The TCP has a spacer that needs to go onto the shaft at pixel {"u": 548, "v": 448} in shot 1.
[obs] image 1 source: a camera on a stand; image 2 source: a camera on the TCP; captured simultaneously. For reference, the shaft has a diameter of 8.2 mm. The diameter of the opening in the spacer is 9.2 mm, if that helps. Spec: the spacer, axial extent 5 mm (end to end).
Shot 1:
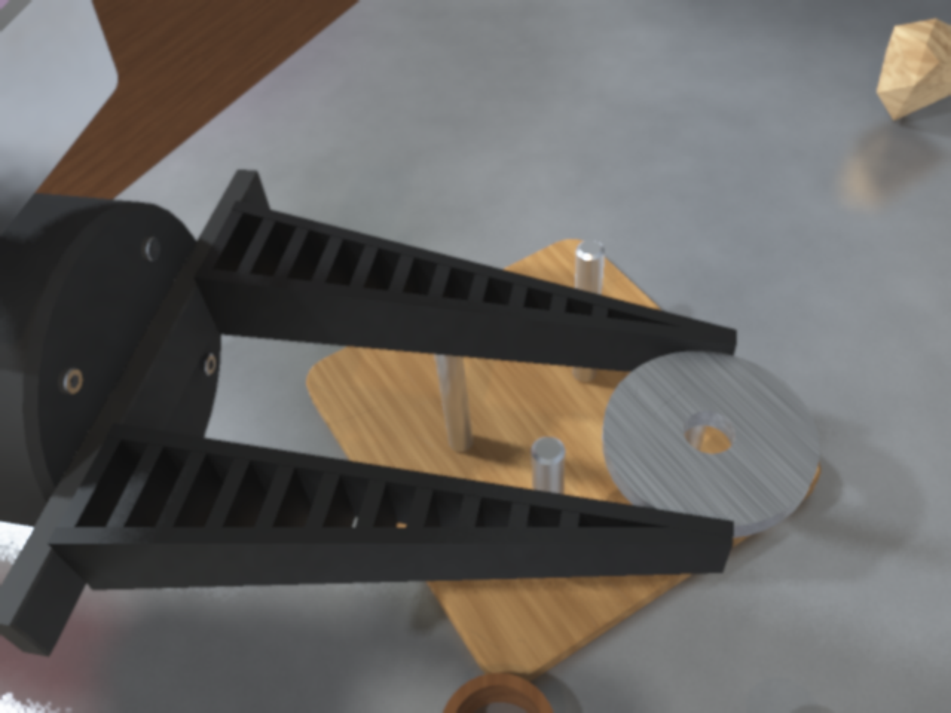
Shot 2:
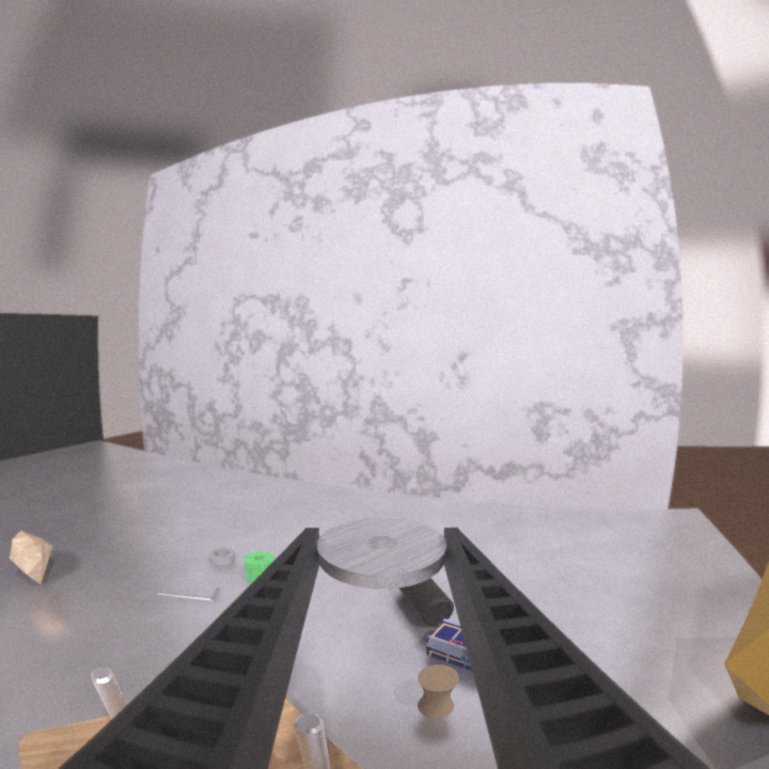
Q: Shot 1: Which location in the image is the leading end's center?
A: (705, 446)
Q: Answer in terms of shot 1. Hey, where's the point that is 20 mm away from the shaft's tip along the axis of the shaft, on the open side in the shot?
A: (547, 399)
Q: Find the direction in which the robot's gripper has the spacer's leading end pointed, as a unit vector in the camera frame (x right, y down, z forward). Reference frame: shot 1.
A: [0.08, 0.63, 0.77]
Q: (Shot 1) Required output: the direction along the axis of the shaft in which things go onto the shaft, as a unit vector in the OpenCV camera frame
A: [0.08, 0.63, 0.77]
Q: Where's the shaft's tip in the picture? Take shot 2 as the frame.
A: (308, 721)
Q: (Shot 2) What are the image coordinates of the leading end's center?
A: (381, 555)
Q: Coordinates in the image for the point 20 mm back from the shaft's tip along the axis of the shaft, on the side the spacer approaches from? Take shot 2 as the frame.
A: (301, 675)
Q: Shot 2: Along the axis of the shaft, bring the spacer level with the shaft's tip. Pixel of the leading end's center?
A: (382, 653)
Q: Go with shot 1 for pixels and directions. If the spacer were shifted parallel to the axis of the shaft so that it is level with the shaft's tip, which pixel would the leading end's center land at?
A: (680, 544)
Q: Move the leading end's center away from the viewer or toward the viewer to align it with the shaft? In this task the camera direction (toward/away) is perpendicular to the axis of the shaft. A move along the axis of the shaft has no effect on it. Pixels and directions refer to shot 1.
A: away
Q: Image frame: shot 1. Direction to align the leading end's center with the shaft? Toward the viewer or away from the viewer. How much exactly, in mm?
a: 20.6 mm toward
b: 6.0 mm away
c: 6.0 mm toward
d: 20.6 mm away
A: d
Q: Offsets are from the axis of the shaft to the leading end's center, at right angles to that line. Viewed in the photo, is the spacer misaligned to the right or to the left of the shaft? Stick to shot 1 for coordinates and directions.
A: Right
